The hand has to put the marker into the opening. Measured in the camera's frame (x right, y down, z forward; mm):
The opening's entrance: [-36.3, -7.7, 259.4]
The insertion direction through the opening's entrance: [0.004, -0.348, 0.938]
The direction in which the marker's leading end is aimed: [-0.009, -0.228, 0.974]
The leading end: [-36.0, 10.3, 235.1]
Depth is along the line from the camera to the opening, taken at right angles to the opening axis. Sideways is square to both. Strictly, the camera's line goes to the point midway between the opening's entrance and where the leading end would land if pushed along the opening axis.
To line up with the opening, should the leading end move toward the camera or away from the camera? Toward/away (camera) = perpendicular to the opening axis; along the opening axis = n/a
toward
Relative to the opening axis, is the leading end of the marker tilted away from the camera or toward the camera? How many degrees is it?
away, 7°
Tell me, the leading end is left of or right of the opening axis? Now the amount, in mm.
right, 3.7 mm
